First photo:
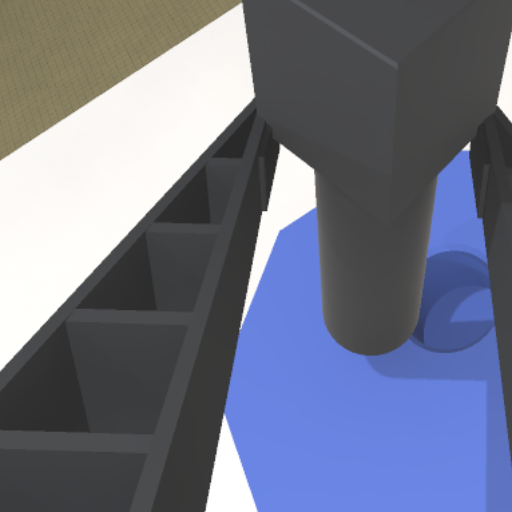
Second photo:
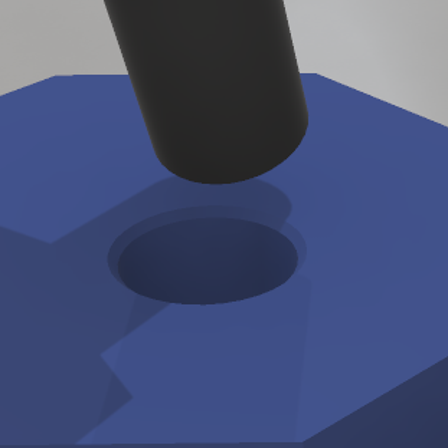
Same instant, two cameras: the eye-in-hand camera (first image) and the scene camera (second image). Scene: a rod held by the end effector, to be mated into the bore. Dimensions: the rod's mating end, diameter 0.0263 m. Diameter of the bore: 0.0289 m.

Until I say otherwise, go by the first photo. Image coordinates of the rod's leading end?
(371, 307)
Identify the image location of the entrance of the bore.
(448, 295)
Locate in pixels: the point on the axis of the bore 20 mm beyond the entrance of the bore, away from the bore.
(428, 264)
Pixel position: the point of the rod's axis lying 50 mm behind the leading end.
(374, 206)
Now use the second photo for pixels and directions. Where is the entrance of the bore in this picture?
(207, 252)
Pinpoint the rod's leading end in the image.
(230, 126)
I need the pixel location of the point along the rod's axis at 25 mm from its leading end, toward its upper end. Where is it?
(196, 7)
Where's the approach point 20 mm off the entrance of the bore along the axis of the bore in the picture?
(199, 138)
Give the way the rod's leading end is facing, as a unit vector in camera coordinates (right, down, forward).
[0.13, 0.58, 0.81]
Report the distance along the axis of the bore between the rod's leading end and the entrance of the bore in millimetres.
13 mm
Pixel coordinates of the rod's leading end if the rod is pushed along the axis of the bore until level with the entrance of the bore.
(234, 195)
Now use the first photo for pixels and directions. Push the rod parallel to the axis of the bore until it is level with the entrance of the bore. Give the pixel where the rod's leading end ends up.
(385, 325)
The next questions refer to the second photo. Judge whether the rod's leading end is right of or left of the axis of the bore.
Right
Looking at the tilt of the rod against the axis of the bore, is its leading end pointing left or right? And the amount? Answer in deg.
Right, 9.3°
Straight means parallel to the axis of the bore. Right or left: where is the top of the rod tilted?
left
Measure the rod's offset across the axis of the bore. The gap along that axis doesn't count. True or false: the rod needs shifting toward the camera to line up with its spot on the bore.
True
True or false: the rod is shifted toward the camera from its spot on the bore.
False
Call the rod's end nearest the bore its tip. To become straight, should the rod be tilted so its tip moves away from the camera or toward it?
It should be tilted so its tip moves toward the camera.
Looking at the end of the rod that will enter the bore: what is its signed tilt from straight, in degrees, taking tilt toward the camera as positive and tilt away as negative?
-17.5°
